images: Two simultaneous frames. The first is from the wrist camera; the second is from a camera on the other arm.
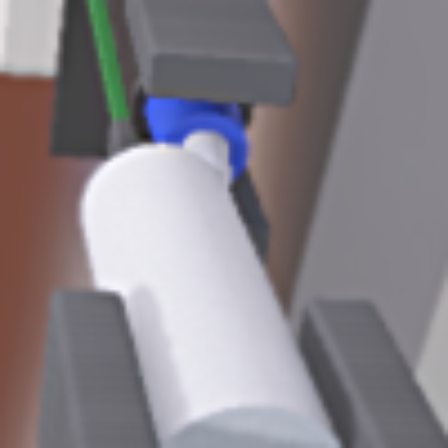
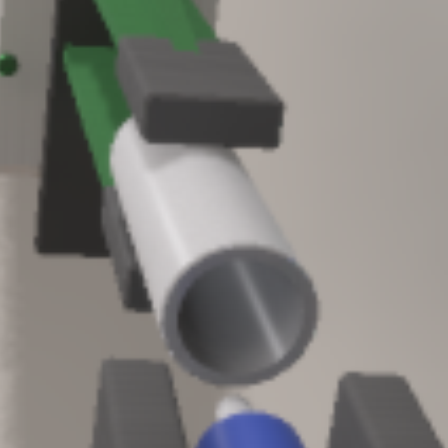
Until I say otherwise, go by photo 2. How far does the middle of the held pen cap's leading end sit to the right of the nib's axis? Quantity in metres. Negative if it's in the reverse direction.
+0.004
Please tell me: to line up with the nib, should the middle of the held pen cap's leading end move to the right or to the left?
Left
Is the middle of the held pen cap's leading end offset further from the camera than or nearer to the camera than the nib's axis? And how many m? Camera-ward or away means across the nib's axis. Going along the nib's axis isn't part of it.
Nearer, 0.007 m
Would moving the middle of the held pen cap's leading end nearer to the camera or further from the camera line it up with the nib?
Further
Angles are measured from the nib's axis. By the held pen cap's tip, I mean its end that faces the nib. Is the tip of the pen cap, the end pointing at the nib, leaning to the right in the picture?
Yes
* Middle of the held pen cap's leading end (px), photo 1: (155, 208)
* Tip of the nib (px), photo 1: (214, 184)
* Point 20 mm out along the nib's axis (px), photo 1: (249, 297)
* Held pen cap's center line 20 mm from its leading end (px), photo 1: (193, 326)
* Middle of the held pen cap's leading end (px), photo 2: (240, 317)
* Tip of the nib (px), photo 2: (234, 410)
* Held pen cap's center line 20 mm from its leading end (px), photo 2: (199, 226)
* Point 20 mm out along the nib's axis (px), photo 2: (199, 294)
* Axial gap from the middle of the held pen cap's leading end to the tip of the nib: 0.005 m
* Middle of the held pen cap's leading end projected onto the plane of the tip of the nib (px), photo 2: (250, 347)
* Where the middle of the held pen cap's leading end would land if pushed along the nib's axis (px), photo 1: (150, 184)
